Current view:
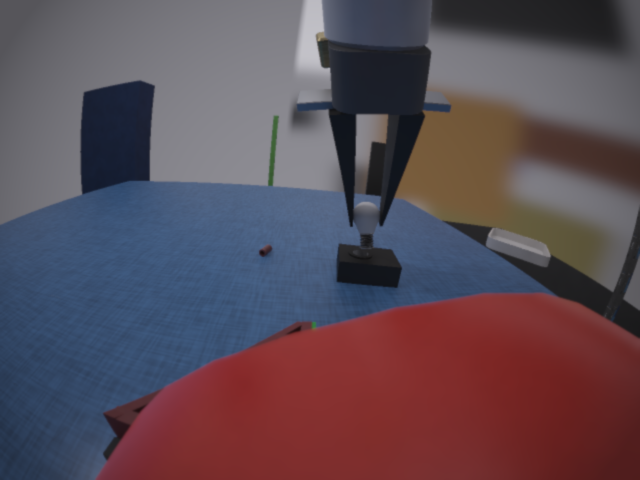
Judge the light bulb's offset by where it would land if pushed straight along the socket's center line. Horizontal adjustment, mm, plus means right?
-5 mm
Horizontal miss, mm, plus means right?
5 mm
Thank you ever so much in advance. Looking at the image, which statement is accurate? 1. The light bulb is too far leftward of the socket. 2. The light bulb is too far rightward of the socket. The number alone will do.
2
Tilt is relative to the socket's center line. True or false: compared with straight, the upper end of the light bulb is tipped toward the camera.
False
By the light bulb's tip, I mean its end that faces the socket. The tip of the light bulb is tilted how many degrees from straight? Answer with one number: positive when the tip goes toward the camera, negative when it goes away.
+12°
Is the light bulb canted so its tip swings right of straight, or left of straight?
Right
